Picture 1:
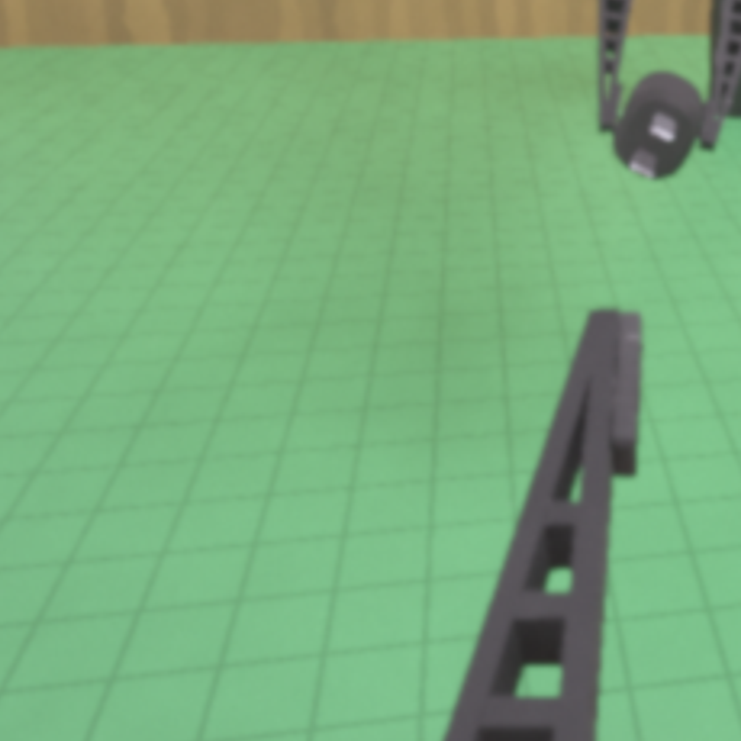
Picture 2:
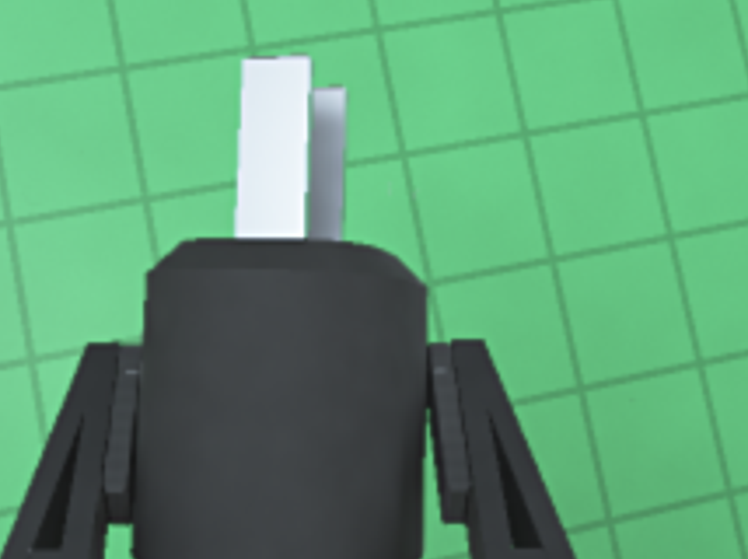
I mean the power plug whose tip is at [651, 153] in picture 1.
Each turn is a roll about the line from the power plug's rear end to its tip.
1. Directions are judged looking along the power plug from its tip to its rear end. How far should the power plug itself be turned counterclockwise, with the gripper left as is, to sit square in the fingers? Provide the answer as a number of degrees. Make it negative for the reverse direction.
17.3
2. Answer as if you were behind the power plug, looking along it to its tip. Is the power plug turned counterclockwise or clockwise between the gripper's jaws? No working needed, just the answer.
counterclockwise
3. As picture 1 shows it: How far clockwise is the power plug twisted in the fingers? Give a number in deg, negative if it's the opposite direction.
17.3
